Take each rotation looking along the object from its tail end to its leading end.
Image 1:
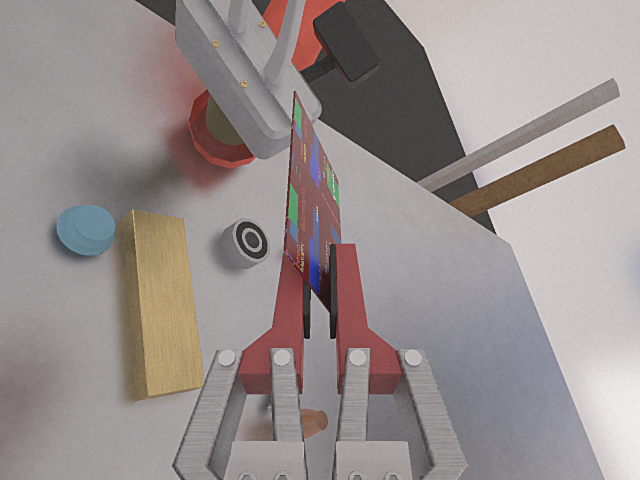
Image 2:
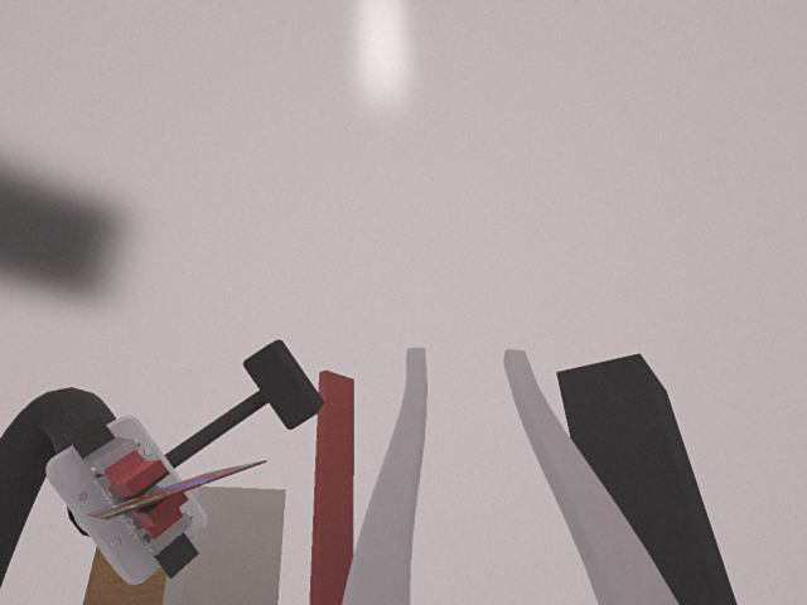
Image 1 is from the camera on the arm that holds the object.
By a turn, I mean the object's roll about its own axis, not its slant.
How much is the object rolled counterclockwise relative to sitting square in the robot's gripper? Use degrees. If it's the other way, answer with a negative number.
21

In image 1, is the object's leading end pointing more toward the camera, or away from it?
away

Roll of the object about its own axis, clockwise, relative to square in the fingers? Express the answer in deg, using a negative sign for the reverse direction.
-21
